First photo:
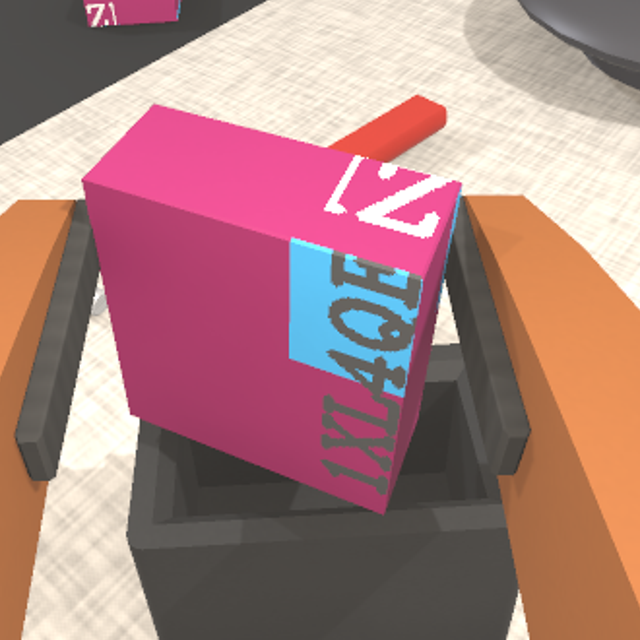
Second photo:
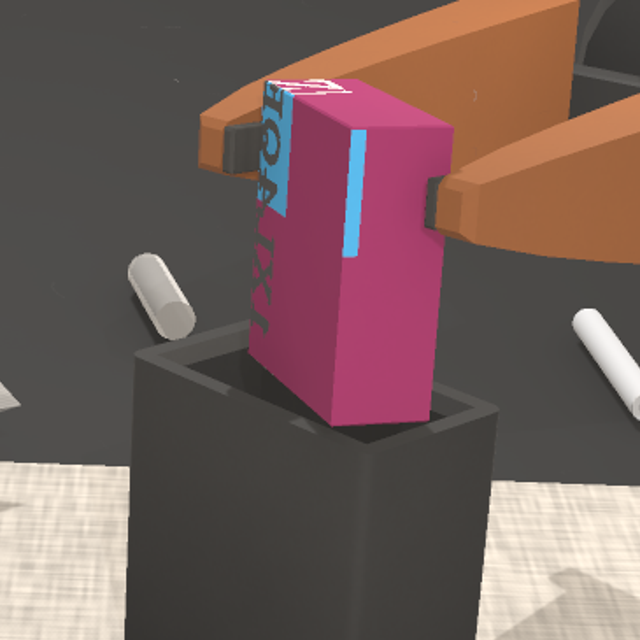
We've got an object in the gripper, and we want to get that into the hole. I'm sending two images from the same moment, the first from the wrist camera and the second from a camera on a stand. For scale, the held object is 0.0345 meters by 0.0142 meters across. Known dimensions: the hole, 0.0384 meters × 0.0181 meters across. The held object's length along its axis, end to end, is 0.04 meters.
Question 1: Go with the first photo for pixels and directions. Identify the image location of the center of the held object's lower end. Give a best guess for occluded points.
(273, 418)
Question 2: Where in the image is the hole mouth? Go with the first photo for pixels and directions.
(323, 435)
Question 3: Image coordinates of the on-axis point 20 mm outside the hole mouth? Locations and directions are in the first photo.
(319, 328)
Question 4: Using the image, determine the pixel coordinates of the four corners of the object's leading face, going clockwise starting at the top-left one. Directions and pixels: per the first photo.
(182, 337), (417, 420), (383, 516), (130, 415)
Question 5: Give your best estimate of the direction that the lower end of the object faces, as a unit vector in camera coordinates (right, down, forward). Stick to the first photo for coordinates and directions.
[0.01, 0.76, 0.65]
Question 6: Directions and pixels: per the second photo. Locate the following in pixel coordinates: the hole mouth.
(312, 380)
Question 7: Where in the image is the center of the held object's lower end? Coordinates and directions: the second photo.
(334, 386)
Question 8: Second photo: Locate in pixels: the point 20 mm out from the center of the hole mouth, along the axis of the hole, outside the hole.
(321, 247)
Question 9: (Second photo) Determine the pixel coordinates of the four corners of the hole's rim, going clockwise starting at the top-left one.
(175, 355), (264, 330), (455, 406), (366, 436)
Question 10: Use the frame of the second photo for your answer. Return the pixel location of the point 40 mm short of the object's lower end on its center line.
(354, 104)
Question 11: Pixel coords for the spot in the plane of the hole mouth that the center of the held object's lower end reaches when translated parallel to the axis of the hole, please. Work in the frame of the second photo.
(334, 396)
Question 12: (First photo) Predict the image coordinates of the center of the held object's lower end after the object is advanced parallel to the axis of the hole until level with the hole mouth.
(273, 425)
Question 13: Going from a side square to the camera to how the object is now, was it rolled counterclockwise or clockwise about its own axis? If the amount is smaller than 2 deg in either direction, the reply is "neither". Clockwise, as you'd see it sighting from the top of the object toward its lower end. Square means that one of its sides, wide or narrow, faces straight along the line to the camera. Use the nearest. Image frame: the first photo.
clockwise
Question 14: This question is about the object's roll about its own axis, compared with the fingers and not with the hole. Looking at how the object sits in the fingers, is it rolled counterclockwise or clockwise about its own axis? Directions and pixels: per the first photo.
clockwise
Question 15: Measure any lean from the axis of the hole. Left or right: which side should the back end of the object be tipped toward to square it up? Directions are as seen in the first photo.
Left
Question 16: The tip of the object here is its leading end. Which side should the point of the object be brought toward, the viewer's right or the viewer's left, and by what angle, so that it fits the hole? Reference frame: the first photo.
The viewer's right, 3°
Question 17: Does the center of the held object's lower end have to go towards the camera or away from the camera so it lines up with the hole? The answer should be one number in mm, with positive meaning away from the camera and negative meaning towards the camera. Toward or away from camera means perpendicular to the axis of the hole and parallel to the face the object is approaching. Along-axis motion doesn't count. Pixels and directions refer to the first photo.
-2.0
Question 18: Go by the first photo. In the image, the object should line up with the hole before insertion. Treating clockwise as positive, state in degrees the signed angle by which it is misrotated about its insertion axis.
+26°
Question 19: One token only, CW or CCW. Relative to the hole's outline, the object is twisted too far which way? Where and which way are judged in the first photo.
CW
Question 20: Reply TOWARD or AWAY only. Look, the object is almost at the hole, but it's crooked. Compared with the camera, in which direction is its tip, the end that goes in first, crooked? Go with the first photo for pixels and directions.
AWAY
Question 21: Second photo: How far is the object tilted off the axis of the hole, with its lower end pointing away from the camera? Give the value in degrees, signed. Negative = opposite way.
-4
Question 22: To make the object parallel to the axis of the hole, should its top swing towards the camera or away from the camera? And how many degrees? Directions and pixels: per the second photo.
towards, 4 deg
